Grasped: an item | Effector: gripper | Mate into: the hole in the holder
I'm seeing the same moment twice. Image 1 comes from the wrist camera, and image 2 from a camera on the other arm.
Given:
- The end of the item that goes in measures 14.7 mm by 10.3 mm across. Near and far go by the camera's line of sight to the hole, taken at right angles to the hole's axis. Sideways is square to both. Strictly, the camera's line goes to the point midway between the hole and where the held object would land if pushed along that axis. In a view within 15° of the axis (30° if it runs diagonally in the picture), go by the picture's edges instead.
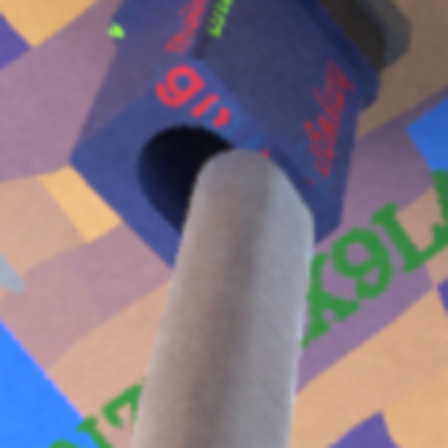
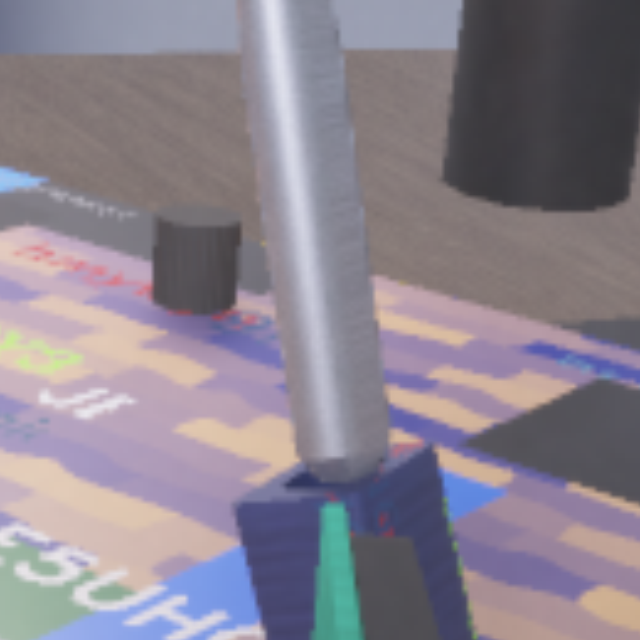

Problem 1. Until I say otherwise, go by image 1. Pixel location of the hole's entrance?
[206, 191]
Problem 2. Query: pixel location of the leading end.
[258, 197]
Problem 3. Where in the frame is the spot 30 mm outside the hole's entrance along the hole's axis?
[163, 334]
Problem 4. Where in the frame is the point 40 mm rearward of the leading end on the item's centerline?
[225, 371]
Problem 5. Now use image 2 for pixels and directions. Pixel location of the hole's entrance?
[334, 471]
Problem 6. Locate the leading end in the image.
[348, 474]
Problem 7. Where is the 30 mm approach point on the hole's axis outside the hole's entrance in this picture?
[285, 256]
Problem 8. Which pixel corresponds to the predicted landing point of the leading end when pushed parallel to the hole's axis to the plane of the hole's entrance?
[349, 477]
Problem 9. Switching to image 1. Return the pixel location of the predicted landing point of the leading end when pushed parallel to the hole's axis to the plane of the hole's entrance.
[258, 195]
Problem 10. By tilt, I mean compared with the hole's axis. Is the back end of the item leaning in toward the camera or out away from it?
toward
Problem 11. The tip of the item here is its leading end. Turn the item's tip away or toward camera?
toward
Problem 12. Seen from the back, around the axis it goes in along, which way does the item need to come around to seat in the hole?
Counterclockwise
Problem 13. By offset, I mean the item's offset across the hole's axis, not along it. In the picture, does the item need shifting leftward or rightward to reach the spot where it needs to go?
It needs shifting leftward.
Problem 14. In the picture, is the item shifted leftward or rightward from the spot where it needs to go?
It's shifted rightward.
